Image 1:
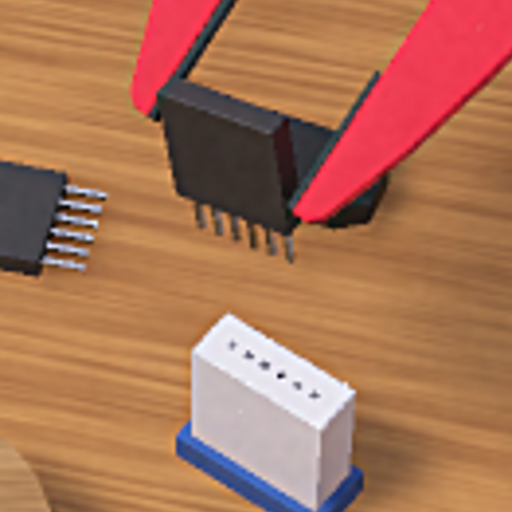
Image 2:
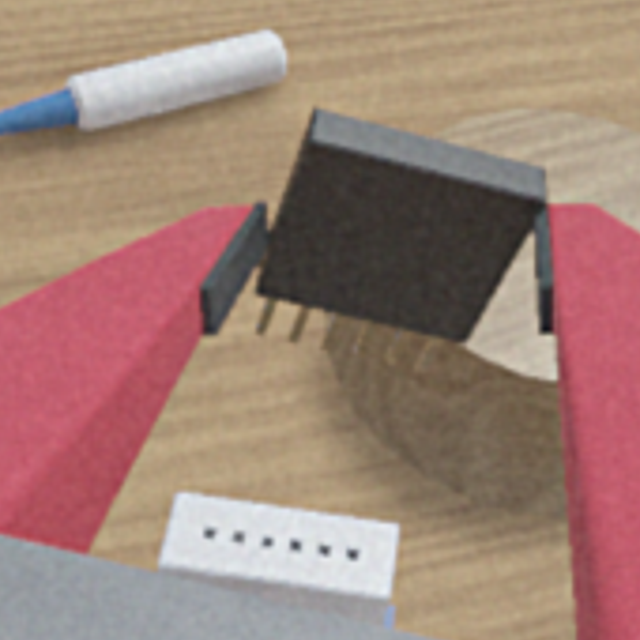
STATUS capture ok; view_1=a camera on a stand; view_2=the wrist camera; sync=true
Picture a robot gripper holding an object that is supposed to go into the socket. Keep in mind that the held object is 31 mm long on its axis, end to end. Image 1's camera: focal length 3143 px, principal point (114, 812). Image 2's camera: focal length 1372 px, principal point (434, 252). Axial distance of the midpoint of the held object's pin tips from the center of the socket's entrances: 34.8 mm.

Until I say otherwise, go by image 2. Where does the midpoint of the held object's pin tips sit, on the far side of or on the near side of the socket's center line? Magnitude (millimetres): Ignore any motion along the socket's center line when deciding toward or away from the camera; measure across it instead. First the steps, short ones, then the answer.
Image 2: tip at (341, 350), socket at (281, 543)
Image 1: tip at (246, 243), socket at (273, 369)
Let g be the gap along the axis, d the offset away from image 2's camera, and s the offset to the right in image 2
s ≈ 4.3 mm
In image 2 it looks 20.2 mm out along the axis: 0.49 g + 0.87 d - 0.02 s = 20.2
In image 1 it looks 20.0 mm out along the axis: 0.6 g - 0.69 d + 0.41 s = 20.0
Solving: g = 34.7 mm, d = 3.8 mm
So: Far side, 3.8 mm
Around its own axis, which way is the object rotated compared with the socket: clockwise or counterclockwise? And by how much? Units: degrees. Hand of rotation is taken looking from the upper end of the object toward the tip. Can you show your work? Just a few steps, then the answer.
Across its tip, its midline runs from (255, 330) to (426, 369)
Matched to the socket, that would run from (255, 326) to (425, 373)
So it's rolled about 3° counterclockwise
So: Counterclockwise, 3°
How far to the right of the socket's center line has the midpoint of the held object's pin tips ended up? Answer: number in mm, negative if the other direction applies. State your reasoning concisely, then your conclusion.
Tip at (341, 350), socket at (281, 543)
Gap along the axis ≈ 34.8 mm
Pushed straight in, it lands at (319, 520)
Its miss has a component of 35.5 px right
Scale that way ≈ 8.19 px/mm
Offset = 35.5 / 8.19 = 4.3 mm
So: 4.3
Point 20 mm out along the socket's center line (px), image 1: (277, 297)
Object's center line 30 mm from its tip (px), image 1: (221, 105)
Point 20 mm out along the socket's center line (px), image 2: (289, 452)
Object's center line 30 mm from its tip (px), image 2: (430, 157)
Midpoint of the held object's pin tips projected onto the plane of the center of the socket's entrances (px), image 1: (241, 372)
